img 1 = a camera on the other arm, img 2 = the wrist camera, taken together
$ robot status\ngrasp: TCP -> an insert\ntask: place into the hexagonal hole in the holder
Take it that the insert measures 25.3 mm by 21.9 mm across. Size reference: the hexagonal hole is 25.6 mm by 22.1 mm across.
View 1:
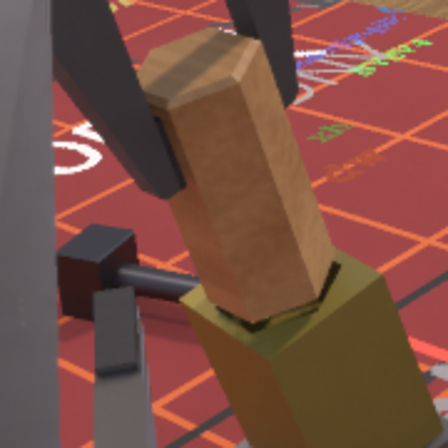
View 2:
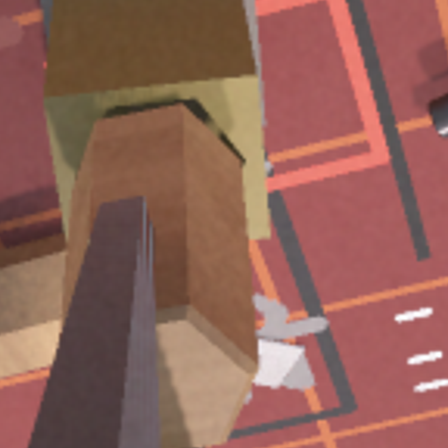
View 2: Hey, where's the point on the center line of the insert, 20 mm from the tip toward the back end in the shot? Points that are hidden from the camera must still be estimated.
(155, 249)
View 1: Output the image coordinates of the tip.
(273, 282)
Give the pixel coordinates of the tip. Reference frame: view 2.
(155, 172)
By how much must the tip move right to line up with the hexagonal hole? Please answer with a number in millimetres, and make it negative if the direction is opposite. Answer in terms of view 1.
+0.4
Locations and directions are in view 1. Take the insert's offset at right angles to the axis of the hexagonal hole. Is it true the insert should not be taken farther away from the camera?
No
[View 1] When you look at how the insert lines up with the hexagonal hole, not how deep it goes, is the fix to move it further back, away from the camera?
Yes
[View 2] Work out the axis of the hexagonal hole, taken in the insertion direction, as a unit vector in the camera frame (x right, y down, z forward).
[-0.02, -0.58, 0.81]
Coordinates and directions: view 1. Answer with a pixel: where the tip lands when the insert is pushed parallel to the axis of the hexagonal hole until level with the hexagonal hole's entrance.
(276, 290)
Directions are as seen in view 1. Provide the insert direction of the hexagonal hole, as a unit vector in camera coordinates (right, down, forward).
[0.39, 0.77, 0.50]
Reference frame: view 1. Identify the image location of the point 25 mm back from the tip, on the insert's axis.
(233, 177)
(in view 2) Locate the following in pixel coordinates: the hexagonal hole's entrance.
(160, 169)
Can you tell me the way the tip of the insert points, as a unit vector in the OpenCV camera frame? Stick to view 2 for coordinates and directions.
[0.00, -0.62, 0.79]
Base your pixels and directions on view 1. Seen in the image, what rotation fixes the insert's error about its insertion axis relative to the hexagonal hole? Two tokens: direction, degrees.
clockwise 6
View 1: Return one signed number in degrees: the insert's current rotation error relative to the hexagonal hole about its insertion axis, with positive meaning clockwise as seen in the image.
-6
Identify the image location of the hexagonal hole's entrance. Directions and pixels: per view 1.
(277, 287)
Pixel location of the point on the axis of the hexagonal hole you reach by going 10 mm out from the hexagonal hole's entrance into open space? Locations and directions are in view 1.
(260, 247)
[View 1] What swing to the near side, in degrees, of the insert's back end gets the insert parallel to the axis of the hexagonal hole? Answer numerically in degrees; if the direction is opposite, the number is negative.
0
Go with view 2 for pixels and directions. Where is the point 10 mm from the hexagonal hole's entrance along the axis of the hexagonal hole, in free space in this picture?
(161, 203)
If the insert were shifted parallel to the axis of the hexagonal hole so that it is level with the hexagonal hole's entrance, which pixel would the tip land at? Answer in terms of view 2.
(155, 165)
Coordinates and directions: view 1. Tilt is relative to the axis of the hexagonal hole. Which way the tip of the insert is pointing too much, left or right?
It points too much to the left.
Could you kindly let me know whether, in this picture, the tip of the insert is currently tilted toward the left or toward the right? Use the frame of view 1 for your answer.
The tip is tilted toward the left.
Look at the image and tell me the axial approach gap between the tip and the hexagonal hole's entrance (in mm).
2.0
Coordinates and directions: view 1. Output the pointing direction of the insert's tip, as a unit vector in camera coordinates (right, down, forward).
[0.35, 0.78, 0.51]
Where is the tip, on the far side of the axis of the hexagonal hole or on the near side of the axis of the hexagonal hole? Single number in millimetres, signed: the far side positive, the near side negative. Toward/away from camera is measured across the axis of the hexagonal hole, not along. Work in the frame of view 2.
-0.7
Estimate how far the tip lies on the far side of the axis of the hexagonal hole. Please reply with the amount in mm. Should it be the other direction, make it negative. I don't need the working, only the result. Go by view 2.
-0.7
